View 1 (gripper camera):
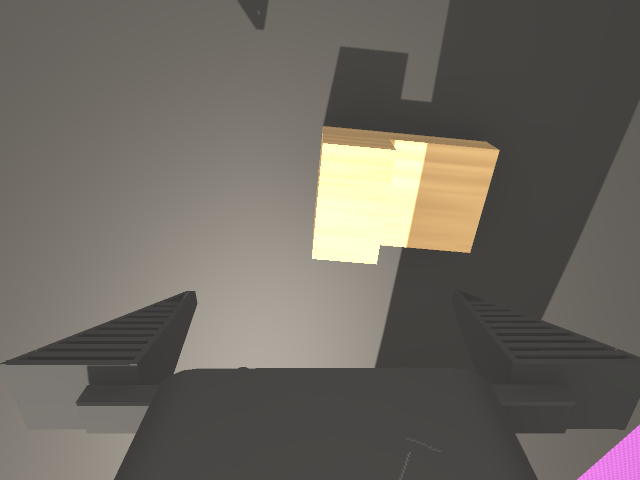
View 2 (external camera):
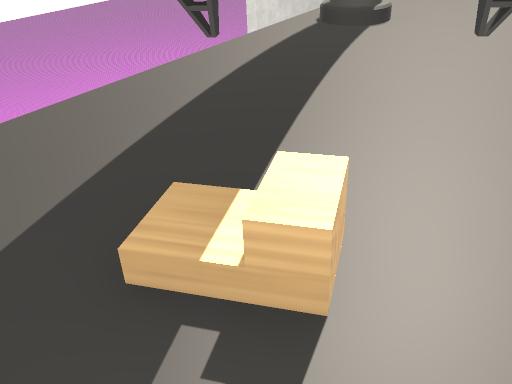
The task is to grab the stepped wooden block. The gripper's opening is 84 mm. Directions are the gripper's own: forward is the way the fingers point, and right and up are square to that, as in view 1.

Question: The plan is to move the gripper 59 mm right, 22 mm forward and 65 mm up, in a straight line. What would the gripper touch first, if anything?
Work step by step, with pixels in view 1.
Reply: Path of the gripper's tip: [324, 296] to [515, 77]
Height above the table: 89 mm to 66 mm
Nothing is in the way.
Answer: Nothing
